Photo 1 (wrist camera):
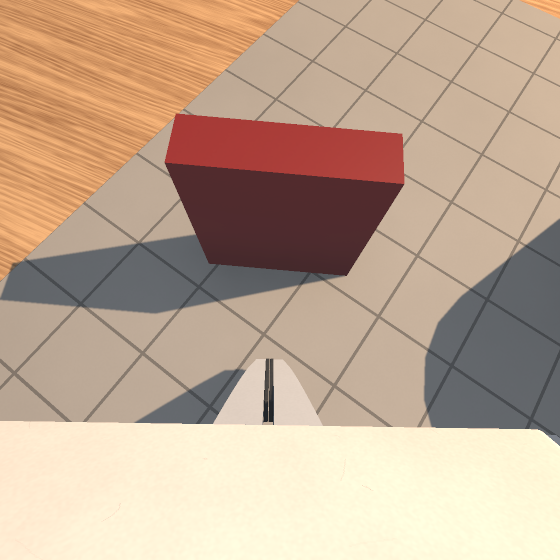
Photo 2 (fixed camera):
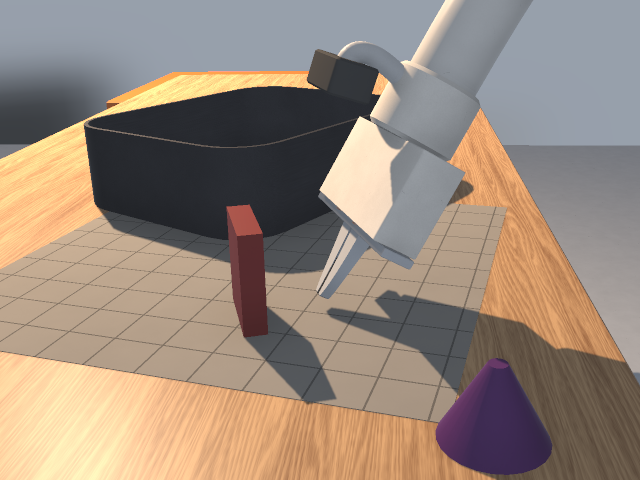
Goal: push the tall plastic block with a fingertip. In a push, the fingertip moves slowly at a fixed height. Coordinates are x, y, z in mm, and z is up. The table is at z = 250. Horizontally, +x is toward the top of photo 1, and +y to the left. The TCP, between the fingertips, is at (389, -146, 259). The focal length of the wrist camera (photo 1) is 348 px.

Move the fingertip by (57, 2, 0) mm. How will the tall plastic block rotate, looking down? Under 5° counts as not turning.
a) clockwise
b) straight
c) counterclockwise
a
